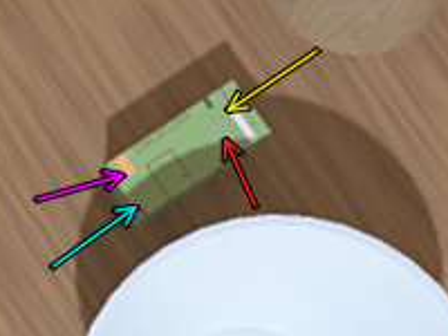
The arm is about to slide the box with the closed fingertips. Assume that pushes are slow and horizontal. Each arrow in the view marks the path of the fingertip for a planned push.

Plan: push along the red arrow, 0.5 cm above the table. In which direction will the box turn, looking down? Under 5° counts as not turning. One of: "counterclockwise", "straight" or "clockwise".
counterclockwise
